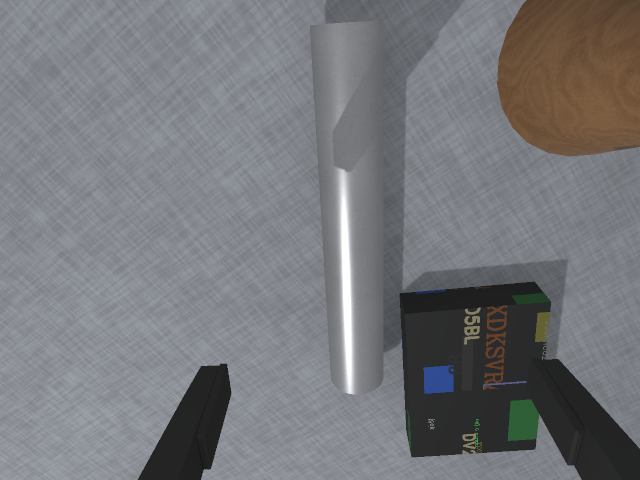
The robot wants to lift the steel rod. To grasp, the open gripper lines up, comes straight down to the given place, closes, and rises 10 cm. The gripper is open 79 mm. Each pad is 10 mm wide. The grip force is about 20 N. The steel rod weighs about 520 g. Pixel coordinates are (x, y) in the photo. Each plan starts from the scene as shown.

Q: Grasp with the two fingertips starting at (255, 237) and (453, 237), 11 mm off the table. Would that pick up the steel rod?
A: Yes

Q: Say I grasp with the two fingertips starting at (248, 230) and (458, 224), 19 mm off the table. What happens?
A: It slips out of the fingers as they lift.

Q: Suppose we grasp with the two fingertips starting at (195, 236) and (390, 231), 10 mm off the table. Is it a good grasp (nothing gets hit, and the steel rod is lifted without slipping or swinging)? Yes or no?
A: Yes

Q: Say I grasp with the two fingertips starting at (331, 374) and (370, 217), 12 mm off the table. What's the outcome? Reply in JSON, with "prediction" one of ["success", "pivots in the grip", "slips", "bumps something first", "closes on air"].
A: {"prediction": "bumps something first"}

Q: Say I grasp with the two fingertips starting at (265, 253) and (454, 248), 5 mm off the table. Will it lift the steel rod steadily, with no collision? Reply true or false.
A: true

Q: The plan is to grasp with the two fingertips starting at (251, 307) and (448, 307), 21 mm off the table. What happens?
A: It slips out of the fingers as they lift.

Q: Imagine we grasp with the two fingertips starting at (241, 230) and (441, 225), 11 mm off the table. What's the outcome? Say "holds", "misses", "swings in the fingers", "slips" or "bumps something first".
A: holds

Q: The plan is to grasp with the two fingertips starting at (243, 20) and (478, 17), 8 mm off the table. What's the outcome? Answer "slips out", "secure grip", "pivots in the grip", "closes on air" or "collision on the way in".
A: pivots in the grip

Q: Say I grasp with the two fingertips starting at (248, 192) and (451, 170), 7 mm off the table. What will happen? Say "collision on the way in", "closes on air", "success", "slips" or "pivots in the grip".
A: success
